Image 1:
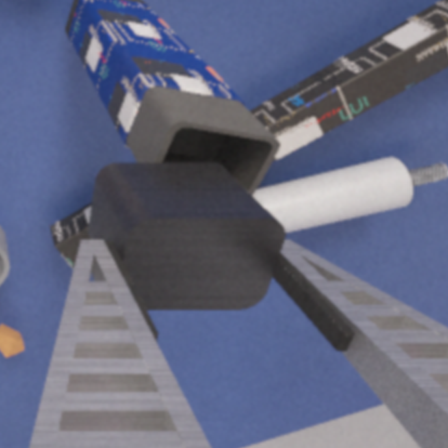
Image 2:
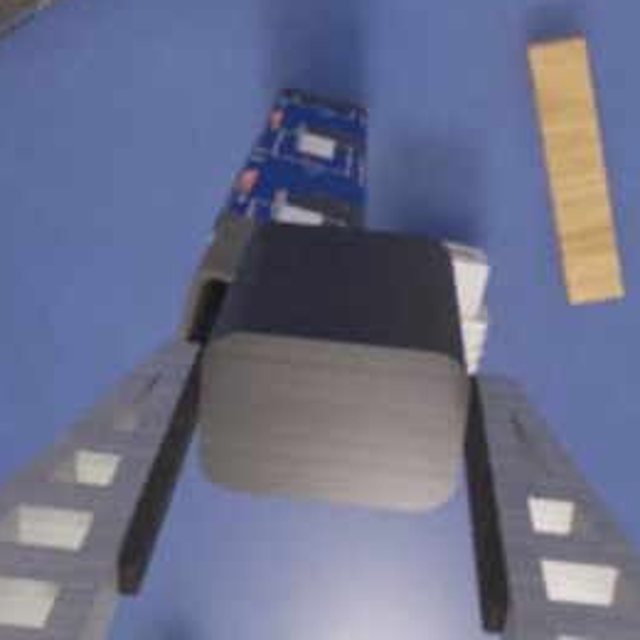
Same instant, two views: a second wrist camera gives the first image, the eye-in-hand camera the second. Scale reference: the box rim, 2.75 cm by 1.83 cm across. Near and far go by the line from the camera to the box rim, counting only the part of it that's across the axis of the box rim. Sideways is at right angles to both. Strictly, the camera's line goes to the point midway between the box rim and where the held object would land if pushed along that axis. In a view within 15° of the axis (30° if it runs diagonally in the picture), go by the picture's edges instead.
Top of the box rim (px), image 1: [212, 163]
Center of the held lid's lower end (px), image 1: [155, 203]
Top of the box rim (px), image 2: [264, 339]
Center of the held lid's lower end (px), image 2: [346, 293]
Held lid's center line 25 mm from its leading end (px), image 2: [333, 406]
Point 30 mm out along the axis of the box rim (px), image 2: [231, 472]
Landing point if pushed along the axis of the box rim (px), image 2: [346, 286]
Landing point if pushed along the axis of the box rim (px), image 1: [152, 199]

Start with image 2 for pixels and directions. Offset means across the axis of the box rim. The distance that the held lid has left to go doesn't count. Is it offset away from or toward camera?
Toward

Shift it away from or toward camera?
Away

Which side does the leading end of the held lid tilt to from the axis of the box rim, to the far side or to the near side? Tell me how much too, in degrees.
Near side, 5 deg

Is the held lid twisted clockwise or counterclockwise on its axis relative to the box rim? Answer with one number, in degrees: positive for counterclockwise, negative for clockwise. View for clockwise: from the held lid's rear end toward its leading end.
+10
